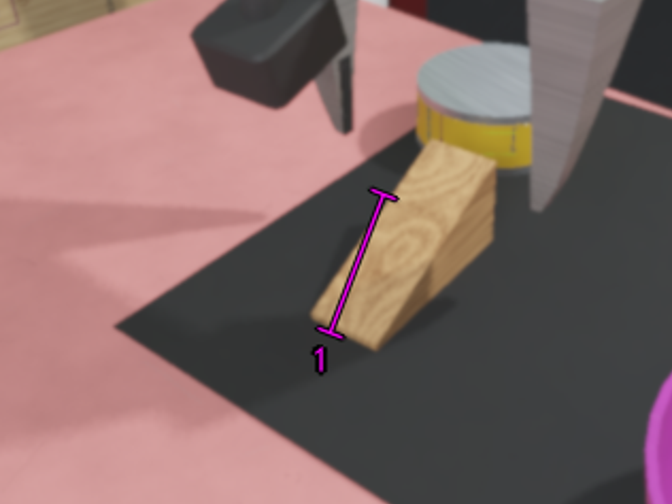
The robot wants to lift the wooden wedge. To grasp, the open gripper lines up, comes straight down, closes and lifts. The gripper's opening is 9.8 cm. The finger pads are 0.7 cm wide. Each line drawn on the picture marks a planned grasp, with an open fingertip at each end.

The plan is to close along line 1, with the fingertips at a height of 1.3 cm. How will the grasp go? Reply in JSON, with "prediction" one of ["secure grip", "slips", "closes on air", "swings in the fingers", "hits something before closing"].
{"prediction": "slips"}
